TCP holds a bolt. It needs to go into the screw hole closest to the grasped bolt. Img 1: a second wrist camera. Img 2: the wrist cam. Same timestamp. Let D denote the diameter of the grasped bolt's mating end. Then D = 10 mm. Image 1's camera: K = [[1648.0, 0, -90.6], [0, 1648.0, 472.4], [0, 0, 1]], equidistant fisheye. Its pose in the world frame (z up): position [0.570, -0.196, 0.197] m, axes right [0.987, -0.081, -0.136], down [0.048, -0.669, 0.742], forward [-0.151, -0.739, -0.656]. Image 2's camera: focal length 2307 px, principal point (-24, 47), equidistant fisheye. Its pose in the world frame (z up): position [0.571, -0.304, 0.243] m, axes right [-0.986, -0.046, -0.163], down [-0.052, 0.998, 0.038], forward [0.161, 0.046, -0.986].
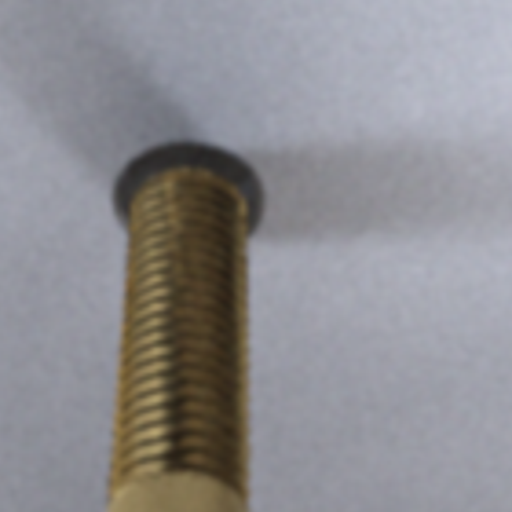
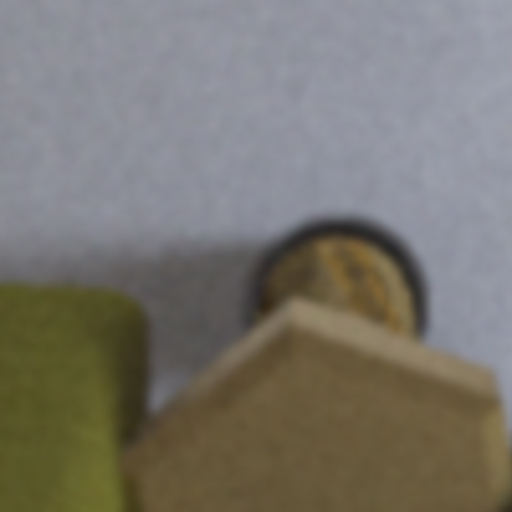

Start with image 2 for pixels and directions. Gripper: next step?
It's lined up and straight, so slide it straight in.
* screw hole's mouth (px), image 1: (188, 201)
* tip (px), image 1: (188, 213)
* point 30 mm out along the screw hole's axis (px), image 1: (181, 470)
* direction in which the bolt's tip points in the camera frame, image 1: [0.14, -0.74, 0.65]
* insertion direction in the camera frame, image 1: [0.14, -0.74, 0.66]
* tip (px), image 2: (335, 309)
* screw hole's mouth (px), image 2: (335, 306)
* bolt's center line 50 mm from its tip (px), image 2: (329, 474)
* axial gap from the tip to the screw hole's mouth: 2 mm
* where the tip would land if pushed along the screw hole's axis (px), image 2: (336, 306)
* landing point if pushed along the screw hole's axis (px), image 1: (188, 201)
